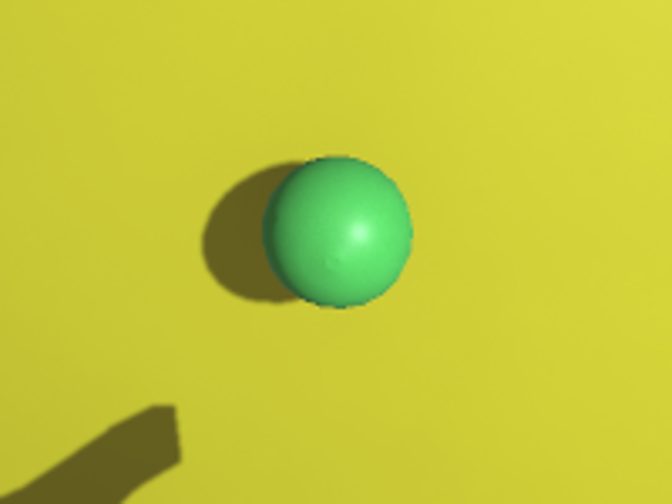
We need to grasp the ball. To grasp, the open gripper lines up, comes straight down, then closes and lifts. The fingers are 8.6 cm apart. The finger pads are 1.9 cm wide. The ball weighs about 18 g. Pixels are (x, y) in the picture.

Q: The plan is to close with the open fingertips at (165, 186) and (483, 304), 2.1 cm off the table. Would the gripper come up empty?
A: No.
